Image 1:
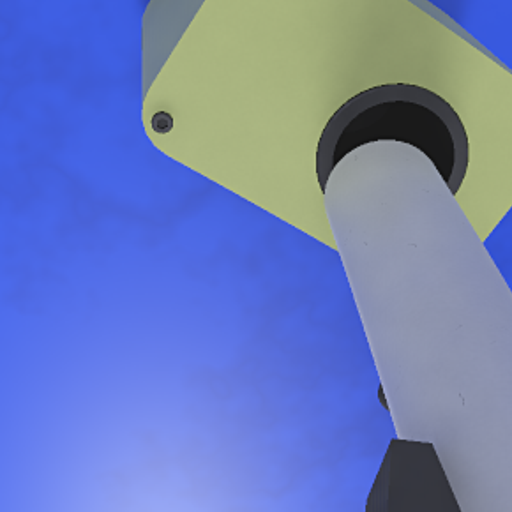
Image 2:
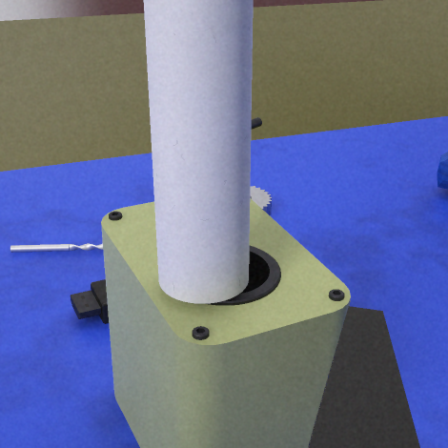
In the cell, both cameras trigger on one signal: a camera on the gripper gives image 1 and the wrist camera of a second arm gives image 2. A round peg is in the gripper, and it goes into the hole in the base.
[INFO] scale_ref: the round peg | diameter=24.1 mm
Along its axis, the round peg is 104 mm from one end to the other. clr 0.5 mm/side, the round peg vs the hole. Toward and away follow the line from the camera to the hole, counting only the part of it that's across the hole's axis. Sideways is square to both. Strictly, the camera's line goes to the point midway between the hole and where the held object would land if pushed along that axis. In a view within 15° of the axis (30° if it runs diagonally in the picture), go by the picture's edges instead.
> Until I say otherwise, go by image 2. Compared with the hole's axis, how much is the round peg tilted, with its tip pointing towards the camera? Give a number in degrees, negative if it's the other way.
1
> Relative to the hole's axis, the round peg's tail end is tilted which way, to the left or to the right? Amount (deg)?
1° left
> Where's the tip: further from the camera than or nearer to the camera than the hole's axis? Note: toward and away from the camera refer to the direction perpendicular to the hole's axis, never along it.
nearer
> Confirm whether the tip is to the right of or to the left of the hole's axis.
left
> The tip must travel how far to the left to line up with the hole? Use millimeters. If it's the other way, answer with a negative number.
-6
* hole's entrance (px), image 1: (394, 160)
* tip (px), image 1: (383, 196)
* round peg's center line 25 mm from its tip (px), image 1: (410, 254)
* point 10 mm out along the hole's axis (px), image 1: (406, 181)
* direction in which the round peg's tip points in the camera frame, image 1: [0.02, -0.53, 0.85]
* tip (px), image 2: (204, 278)
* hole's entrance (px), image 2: (224, 269)
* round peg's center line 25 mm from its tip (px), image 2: (202, 194)
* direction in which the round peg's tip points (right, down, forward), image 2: [-0.02, 0.88, 0.48]
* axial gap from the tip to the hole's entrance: 0 mm
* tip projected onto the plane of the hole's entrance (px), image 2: (204, 280)
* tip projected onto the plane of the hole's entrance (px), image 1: (382, 195)
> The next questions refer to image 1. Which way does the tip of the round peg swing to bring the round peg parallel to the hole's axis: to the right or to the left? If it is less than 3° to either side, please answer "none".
none
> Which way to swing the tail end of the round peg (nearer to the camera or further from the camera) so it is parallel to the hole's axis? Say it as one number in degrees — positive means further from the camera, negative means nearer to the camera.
1
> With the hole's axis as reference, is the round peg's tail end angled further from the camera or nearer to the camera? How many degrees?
1° nearer
